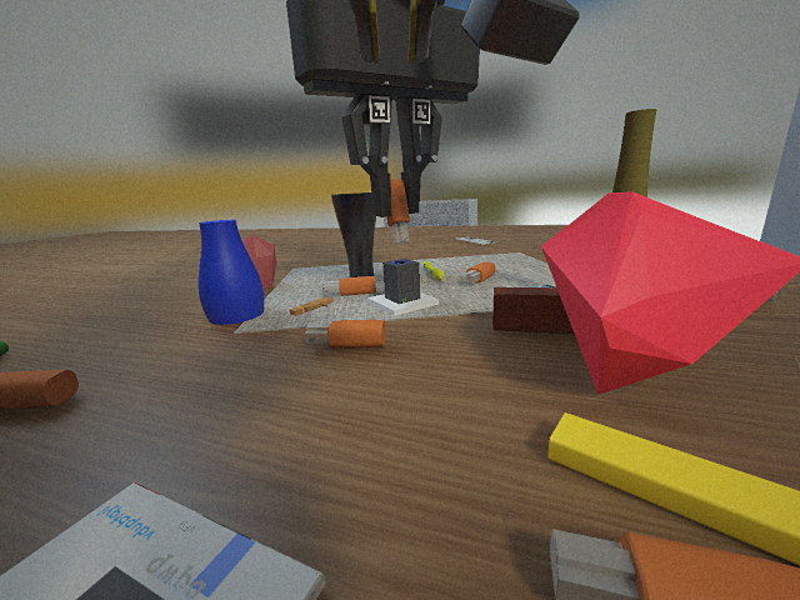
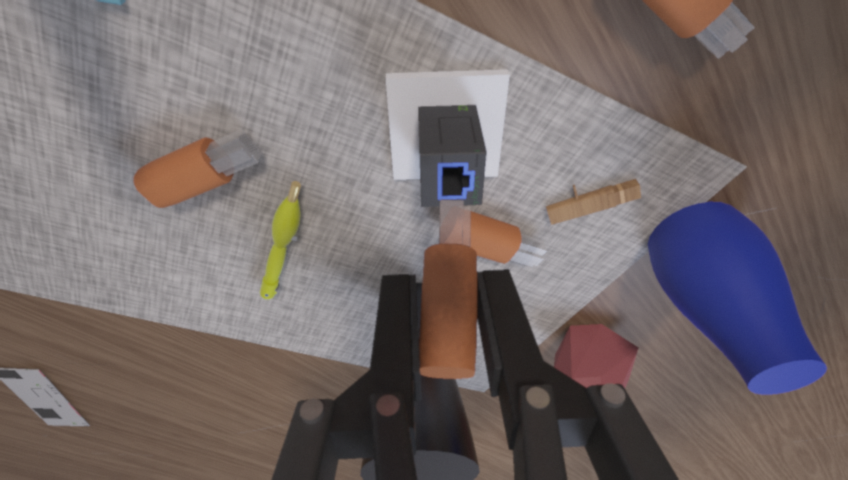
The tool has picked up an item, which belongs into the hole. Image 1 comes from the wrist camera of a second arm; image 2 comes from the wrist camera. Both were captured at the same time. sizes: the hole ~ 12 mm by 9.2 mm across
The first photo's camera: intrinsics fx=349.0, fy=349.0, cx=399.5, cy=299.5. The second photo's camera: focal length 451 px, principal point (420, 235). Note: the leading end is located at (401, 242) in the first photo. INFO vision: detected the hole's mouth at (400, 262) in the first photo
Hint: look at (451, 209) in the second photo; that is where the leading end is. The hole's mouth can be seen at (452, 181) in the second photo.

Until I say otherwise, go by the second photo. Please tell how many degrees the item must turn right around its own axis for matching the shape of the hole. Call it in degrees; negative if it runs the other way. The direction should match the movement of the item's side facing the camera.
1
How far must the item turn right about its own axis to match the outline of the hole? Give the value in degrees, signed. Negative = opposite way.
1
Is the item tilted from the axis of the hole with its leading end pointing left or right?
Right
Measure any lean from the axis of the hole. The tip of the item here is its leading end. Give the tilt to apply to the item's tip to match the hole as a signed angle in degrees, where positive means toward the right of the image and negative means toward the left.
-7°
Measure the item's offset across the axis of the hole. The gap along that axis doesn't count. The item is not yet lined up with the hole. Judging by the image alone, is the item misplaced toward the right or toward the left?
Toward the left
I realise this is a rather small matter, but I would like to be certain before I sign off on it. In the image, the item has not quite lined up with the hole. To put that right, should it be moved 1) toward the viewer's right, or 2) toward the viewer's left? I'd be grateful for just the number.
1
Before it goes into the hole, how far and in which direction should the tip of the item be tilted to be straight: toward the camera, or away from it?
19° away from the camera
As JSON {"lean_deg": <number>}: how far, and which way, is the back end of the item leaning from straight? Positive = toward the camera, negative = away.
{"lean_deg": -19}
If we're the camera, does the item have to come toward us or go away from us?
away from us
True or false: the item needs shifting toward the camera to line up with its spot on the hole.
False
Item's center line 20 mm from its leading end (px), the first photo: (398, 217)
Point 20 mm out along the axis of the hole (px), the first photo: (399, 236)
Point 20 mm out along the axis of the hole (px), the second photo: (457, 223)
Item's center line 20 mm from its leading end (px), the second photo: (449, 272)
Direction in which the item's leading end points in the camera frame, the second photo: [0.06, -0.90, 0.44]
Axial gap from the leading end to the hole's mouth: 15.2 mm
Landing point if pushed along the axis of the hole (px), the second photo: (448, 178)
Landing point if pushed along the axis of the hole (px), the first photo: (402, 262)
